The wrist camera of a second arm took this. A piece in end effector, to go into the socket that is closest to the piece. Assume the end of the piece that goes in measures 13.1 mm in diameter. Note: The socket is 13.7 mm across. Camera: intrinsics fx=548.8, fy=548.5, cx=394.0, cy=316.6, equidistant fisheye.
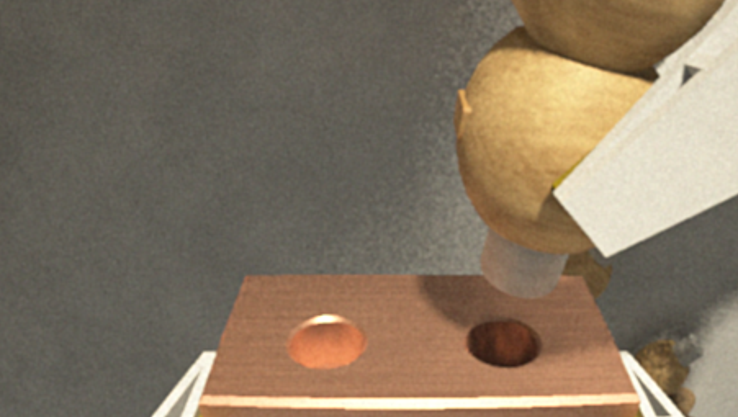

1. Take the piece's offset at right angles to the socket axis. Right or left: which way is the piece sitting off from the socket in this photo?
right

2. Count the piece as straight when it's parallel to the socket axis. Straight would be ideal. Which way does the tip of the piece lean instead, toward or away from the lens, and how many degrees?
Away from the lens, 5.1°

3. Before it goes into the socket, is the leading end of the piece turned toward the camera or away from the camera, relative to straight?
away

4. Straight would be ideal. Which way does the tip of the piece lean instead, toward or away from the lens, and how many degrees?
Away from the lens, 5.1°

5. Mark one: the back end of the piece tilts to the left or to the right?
right

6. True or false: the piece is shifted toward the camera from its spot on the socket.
True
